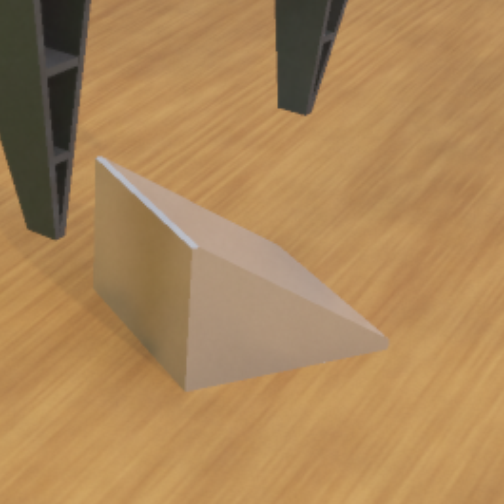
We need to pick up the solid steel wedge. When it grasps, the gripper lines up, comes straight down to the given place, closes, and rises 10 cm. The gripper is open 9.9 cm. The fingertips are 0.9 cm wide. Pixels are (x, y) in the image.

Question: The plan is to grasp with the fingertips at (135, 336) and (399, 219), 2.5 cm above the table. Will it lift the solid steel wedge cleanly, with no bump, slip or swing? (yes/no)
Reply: no
